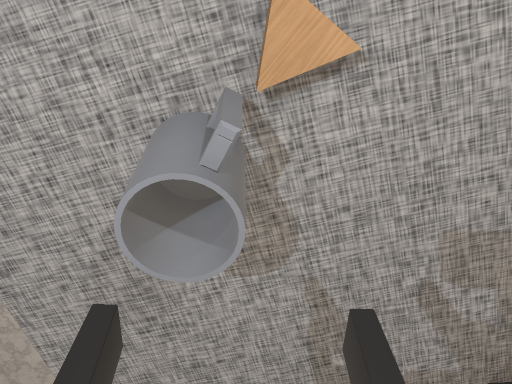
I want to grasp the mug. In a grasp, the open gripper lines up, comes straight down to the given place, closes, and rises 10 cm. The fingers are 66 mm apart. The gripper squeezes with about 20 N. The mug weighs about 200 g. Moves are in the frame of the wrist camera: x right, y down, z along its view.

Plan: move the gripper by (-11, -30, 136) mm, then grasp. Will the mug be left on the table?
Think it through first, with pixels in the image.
Open fingertips: (170, 207) and (282, 210)
Their height above the table: 72 mm
Way in: clear.
The fingers overlap it by 23 mm from their tips.
Width at the pads: 4 mm
Once gripped, the pads press on it about 5° from head-on.
Weight: about 200 g
Center of mass: (194, 177), 31 mm horizontally from the middle of where it's gripped
The pads can hold that.
Answer: No

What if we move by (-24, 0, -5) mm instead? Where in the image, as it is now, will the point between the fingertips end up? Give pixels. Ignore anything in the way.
(149, 334)

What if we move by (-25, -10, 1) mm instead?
(150, 294)
